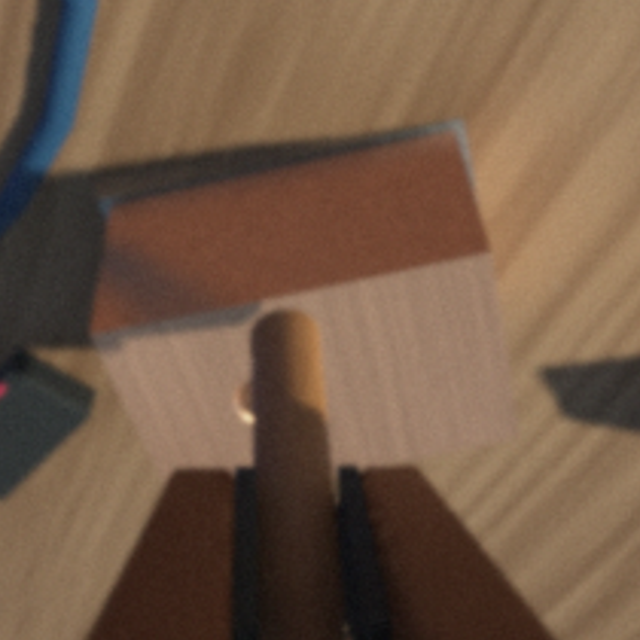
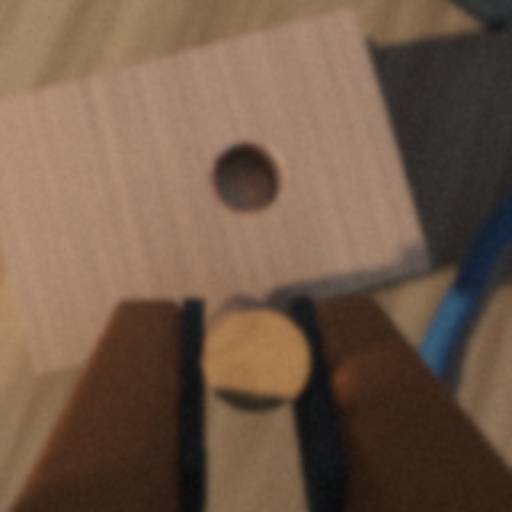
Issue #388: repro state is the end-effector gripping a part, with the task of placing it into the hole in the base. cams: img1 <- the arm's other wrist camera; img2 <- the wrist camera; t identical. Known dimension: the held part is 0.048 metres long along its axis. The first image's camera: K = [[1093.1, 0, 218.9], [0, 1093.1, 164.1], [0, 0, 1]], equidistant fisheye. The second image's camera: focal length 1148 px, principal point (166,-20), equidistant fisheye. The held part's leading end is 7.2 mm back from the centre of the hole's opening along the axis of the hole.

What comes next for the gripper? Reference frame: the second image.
Move the part 1 mm right and 19 mm up in the image. Then guide it straight in.
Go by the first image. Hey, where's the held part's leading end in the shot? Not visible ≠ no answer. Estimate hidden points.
(284,334)
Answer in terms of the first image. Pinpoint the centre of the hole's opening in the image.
(269,400)
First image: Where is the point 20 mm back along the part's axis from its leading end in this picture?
(292,462)
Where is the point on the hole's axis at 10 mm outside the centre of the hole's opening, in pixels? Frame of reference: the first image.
(271,456)
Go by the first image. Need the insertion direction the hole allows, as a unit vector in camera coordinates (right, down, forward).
[0.02, -0.56, 0.83]
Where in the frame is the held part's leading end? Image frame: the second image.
(240,328)
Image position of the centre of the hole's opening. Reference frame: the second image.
(248,177)
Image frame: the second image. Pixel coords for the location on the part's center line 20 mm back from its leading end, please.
(245,338)
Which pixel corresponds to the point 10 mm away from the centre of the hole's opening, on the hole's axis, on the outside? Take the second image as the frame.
(252,171)
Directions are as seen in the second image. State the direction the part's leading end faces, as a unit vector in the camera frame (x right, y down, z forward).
[0.04, 0.24, 0.97]
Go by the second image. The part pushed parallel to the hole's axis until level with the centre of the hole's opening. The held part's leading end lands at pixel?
(238,325)
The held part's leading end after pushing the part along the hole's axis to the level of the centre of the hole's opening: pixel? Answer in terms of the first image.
(282,295)
